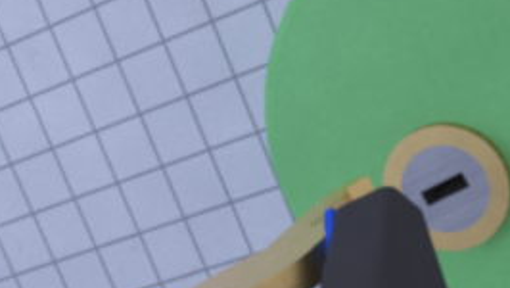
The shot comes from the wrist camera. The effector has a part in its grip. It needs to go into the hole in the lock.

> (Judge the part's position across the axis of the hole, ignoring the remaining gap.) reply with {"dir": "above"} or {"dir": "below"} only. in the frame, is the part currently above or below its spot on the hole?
{"dir": "above"}

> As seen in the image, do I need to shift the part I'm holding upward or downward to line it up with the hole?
downward

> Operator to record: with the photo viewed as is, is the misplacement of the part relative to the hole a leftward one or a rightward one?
Leftward

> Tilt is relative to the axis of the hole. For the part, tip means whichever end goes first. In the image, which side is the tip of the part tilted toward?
Left

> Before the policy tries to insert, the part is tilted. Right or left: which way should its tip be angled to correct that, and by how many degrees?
Right, 2 degrees

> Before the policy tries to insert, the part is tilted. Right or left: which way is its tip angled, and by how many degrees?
Left, 2 degrees
